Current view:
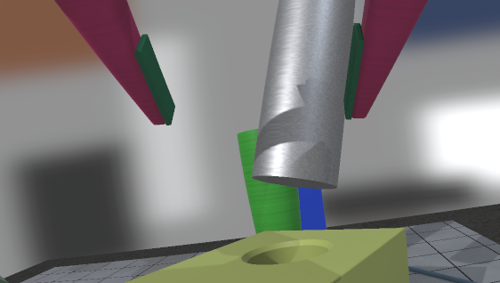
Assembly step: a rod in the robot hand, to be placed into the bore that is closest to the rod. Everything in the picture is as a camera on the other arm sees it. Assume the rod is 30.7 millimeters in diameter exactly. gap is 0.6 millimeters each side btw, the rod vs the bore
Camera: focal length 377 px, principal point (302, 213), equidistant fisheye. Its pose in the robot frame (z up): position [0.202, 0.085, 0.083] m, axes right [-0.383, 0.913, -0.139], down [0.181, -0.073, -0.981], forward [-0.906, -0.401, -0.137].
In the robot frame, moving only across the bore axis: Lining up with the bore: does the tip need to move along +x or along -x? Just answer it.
-x

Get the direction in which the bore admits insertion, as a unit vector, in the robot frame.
[0.00, 0.00, -1.00]

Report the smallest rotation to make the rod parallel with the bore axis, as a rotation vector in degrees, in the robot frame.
[10, 14, 0]

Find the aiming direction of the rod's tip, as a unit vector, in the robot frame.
[0.25, -0.17, -0.95]

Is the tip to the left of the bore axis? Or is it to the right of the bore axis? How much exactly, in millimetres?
right, 6.3 mm

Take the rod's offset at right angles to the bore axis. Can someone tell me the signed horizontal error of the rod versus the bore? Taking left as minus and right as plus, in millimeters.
+6.3 mm

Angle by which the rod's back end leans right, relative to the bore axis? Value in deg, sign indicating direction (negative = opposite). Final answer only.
+15.1

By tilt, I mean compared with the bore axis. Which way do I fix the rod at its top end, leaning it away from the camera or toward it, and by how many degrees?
Toward the camera, 8.7°

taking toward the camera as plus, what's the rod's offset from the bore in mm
+7.1 mm
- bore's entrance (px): (287, 250)
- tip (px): (294, 182)
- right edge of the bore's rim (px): (328, 244)
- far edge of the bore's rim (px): (286, 242)
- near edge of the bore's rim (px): (287, 261)
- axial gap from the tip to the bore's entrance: 25.8 mm
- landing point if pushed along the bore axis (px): (304, 252)
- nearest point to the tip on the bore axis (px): (277, 184)
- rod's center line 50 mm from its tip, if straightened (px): (275, 47)
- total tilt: 17.4°
